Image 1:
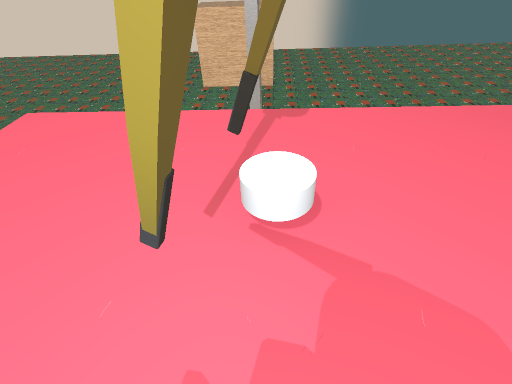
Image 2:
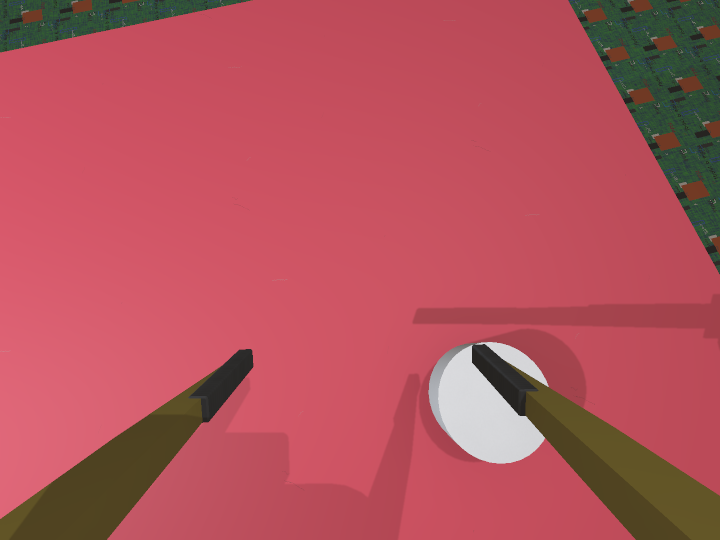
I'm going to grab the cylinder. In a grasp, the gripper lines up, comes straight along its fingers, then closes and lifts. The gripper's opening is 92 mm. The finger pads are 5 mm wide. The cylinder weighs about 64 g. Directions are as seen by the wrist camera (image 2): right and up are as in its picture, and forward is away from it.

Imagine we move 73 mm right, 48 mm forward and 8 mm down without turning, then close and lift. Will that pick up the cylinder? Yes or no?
No

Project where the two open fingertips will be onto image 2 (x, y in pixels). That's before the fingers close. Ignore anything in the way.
(408, 350) and (570, 346)

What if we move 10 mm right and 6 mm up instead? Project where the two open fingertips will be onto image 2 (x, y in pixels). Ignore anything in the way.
(276, 343) and (494, 338)

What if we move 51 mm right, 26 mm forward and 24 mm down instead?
(371, 390) and (554, 387)

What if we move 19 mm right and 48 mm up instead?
(299, 243) and (517, 238)
